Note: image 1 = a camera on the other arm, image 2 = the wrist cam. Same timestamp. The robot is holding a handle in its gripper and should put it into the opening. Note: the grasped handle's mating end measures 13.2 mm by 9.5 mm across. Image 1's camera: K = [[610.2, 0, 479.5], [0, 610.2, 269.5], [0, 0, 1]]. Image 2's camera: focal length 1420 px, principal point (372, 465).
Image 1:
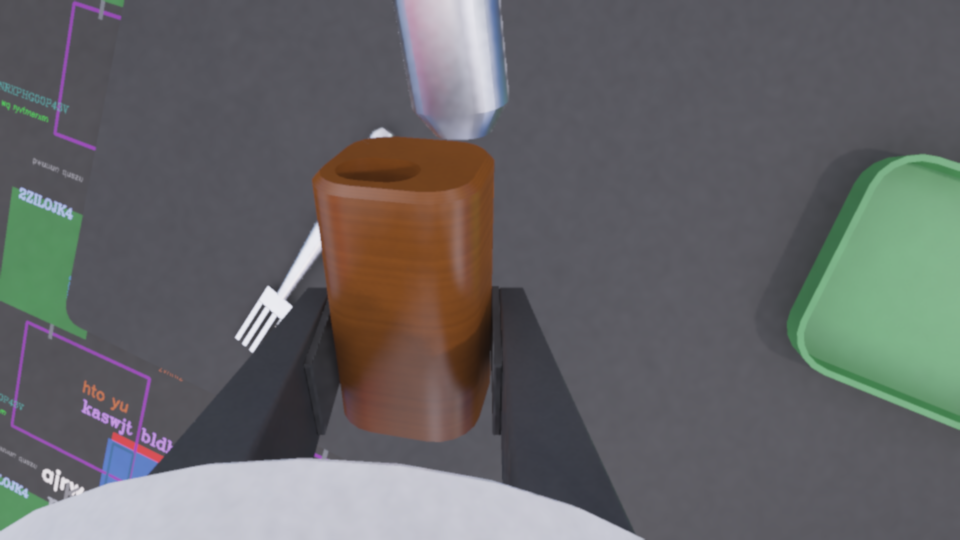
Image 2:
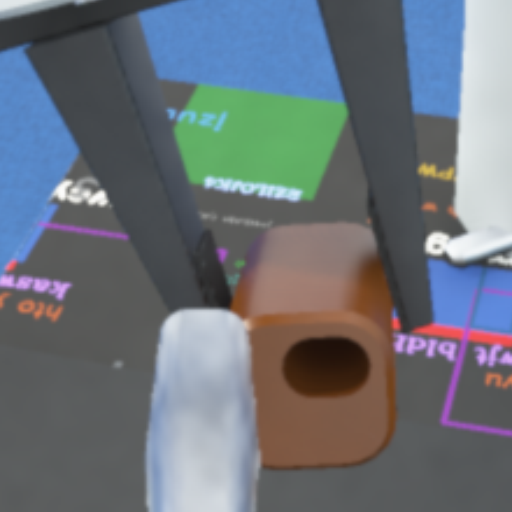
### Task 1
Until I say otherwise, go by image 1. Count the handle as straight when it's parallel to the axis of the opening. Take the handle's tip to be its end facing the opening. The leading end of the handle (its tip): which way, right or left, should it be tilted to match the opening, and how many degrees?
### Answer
Left, 7°
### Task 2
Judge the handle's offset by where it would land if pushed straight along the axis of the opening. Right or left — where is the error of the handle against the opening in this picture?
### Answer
Right
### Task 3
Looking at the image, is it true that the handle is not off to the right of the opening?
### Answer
No
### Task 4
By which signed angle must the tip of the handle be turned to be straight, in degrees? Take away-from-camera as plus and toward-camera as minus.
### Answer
-2°
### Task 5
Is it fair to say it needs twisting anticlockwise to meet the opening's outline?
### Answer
Yes
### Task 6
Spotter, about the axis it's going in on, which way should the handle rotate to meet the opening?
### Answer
Counterclockwise
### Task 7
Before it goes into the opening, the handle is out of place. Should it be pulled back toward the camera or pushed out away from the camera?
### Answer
Pushed out
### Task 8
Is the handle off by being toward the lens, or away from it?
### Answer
Toward the lens, 15.9 mm.
